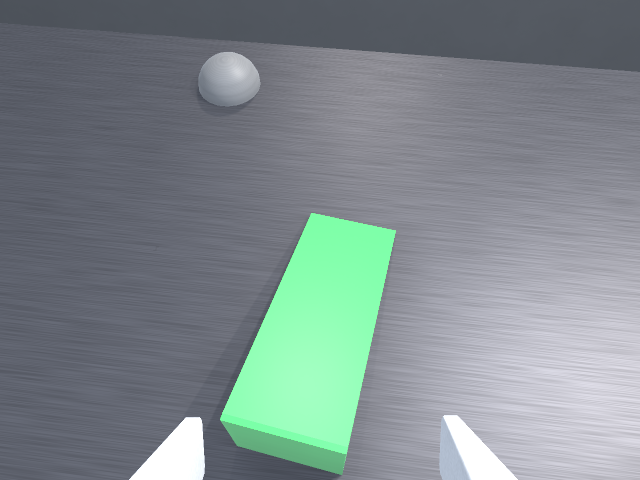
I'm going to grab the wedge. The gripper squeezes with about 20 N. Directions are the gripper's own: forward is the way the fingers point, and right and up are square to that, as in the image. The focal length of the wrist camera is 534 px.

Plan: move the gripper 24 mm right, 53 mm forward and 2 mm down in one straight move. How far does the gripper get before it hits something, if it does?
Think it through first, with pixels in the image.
Path of the gripper's tip: (321, 443) to (388, 359)
Height above the table: 51 mm to 12 mm
After 18 mm, a finger hits the wedge at (240, 424).
Answer: About 18 mm

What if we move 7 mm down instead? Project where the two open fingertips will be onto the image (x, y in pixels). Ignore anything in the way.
(205, 468) and (439, 466)
